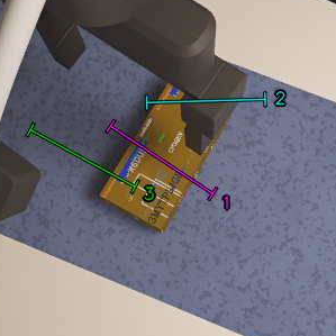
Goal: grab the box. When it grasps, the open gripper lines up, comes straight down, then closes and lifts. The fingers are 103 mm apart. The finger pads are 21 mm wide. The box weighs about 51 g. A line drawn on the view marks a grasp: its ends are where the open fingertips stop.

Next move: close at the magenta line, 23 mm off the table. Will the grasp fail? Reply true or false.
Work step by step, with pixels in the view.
Open fingertips: (110, 126) and (212, 193)
Way in: clear.
The fingers overlap it by 7 mm from their tips.
Width at the pads: 57 mm
Once gripped, the pads press on it about 5° from head-on.
Weight: about 51 g
Center of mass: (168, 153), 9 mm horizontally from the middle of where it's gripped
The pads can hold that.
Answer: false
